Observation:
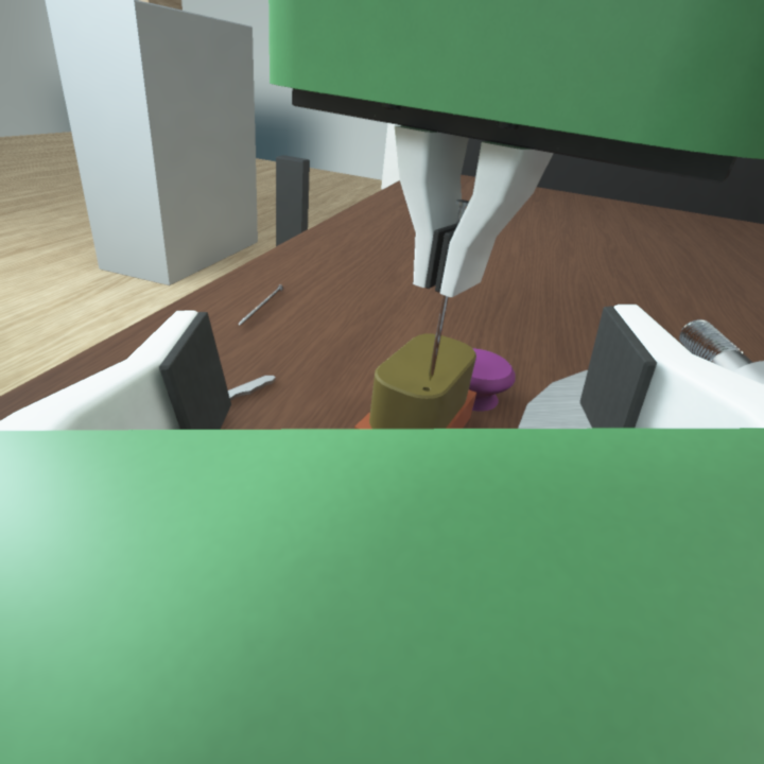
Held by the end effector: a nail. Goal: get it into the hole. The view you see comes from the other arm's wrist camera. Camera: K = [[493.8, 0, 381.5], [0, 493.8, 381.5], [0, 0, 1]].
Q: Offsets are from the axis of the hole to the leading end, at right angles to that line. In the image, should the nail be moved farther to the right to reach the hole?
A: No

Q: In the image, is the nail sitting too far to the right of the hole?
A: Yes

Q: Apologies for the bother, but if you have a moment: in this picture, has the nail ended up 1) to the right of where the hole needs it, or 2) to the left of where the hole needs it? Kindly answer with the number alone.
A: 1

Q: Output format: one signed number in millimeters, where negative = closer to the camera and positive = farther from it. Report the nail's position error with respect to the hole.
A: 1.9
